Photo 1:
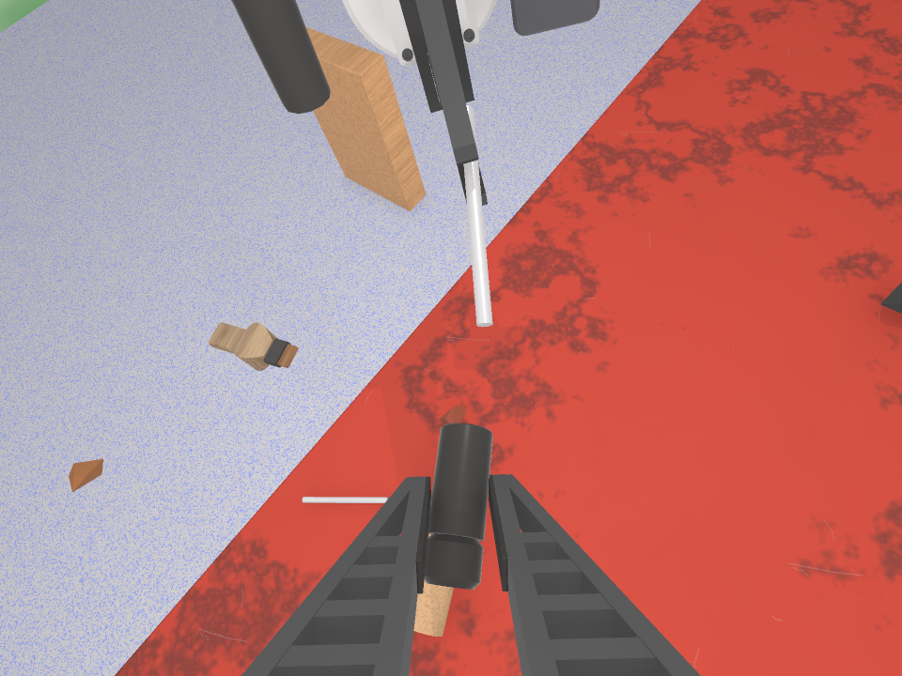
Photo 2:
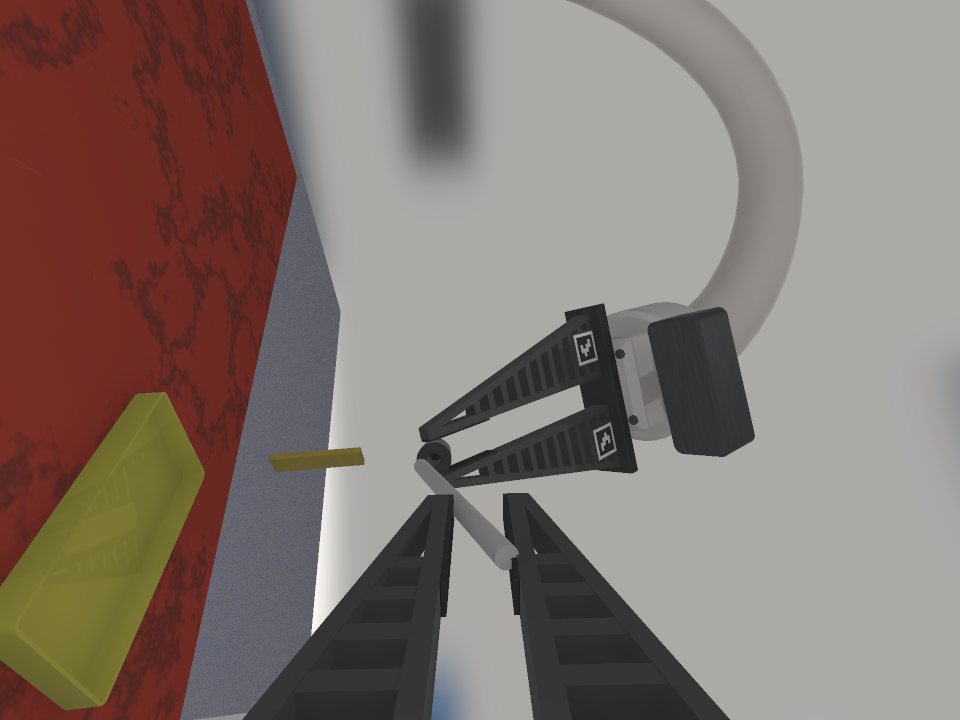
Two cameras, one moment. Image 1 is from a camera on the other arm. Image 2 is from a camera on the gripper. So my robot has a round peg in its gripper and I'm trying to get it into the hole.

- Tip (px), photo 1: (484, 324)
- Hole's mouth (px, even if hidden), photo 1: (466, 430)
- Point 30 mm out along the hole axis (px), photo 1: (479, 319)
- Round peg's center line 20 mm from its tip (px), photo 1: (478, 255)
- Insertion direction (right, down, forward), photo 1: [-0.12, 0.89, -0.44]
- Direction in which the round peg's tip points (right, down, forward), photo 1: [0.07, 0.97, -0.23]
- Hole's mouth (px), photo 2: (433, 460)
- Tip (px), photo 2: (421, 466)
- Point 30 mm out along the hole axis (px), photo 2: (430, 469)
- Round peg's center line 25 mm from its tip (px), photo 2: (442, 489)
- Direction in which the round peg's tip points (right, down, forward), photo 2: [-0.32, -0.02, 0.95]
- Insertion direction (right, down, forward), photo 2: [-0.06, 0.11, 0.99]
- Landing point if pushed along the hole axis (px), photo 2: (425, 457)
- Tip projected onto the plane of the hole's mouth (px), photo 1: (473, 434)
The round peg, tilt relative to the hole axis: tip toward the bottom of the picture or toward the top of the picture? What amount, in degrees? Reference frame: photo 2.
Up, 7°
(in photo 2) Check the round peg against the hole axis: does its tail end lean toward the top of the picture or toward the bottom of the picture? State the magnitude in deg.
Down, 7°
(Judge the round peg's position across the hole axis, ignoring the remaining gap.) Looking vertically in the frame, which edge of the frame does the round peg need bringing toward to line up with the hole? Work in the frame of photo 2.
The bottom edge
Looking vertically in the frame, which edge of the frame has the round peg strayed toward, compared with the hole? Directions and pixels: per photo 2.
The top edge
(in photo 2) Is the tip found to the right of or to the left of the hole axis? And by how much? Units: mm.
Left, 3 mm
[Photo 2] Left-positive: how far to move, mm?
-3 mm
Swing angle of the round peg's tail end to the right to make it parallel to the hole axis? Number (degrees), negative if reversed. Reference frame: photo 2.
-15
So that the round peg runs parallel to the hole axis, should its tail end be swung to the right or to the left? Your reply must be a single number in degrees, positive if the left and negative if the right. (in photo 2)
15
